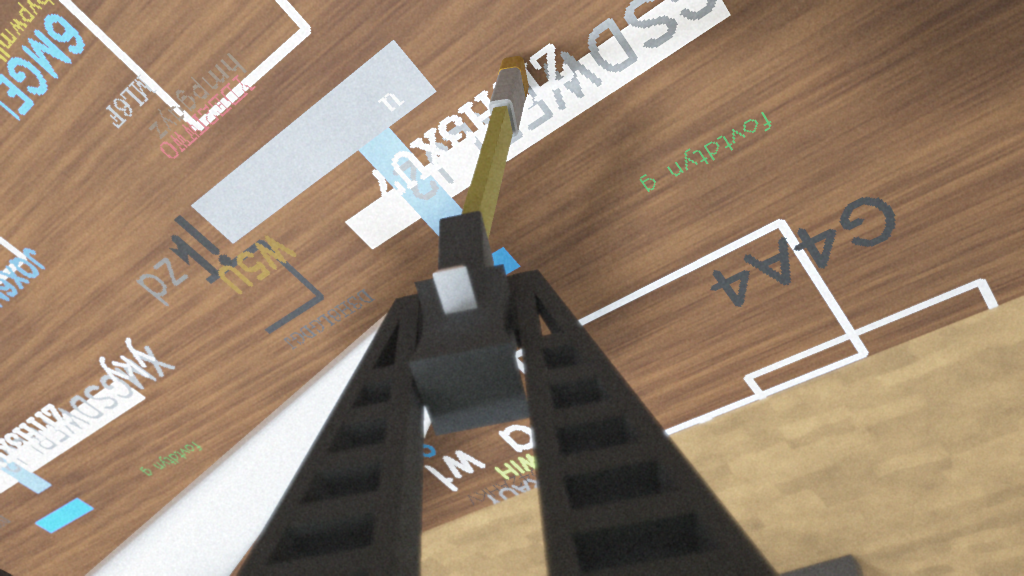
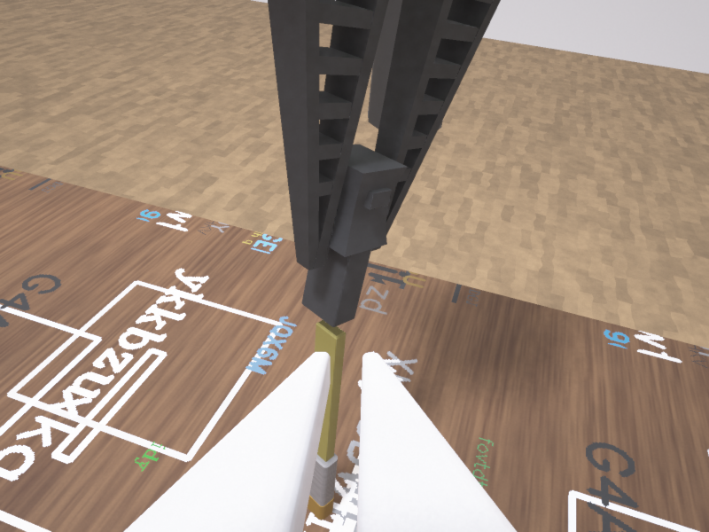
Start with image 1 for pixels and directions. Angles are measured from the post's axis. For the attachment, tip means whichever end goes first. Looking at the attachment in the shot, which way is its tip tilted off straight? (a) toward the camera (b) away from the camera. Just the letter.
b
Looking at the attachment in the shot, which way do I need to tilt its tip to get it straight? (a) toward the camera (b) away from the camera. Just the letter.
a
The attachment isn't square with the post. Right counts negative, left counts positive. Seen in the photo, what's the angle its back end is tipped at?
-9°
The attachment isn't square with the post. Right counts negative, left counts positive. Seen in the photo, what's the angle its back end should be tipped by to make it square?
9°
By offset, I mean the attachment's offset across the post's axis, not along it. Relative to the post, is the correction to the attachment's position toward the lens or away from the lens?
Away from the lens
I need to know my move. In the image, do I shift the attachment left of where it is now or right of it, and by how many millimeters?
Right of it, 0.8 mm
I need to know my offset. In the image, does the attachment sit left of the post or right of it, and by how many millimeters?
Left of it, 0.8 mm
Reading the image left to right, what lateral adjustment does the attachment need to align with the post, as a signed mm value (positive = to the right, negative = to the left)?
+0.8 mm
